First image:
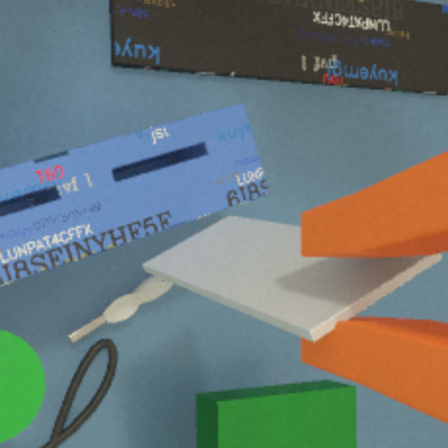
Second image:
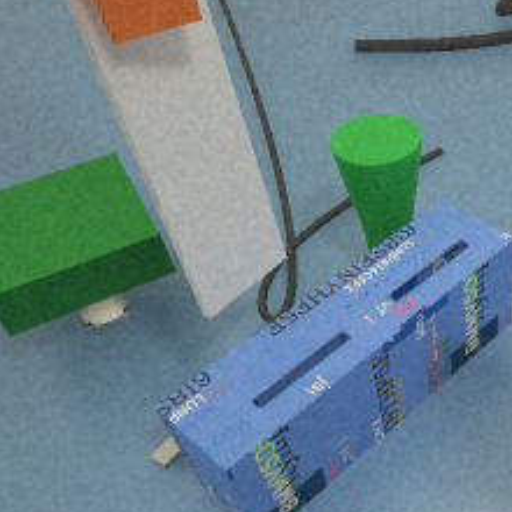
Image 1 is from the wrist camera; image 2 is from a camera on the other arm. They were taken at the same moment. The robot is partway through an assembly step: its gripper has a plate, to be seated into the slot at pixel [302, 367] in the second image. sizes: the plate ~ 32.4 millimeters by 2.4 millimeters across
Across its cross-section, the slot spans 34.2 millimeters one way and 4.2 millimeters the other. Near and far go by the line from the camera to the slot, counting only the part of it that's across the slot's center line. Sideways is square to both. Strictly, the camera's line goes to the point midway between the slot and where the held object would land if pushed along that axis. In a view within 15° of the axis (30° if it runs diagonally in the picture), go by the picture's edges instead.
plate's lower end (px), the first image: (187, 242)
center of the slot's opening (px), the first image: (161, 161)
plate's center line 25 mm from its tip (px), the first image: (226, 253)
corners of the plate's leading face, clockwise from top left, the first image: (141, 264), (229, 215), (231, 222), (145, 271)
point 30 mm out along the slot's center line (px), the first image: (203, 144)
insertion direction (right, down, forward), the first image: [-0.39, -0.02, 0.92]
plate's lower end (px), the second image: (247, 286)
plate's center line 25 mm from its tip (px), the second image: (218, 208)
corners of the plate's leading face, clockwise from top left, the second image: (204, 317), (281, 256), (287, 258), (210, 319)
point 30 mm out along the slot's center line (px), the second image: (278, 288)
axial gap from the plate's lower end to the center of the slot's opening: 12 mm
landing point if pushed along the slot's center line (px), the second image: (257, 315)
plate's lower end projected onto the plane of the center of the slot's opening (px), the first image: (172, 244)

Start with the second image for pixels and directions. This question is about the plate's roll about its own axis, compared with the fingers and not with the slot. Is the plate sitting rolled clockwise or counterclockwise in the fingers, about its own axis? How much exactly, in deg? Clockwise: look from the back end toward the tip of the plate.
29 deg counterclockwise

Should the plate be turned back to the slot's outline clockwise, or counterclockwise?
clockwise

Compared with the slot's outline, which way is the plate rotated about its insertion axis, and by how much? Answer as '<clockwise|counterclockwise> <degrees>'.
counterclockwise 10

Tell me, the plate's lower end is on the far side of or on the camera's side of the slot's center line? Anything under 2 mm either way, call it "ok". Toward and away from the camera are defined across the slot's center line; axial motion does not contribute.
far side

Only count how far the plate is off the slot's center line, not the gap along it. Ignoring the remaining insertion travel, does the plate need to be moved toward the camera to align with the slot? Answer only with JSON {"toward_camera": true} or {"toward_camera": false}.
{"toward_camera": true}

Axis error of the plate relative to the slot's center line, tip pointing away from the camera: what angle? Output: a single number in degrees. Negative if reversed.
-9

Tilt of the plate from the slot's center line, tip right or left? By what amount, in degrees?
1 deg right

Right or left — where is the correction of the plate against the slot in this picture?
Right
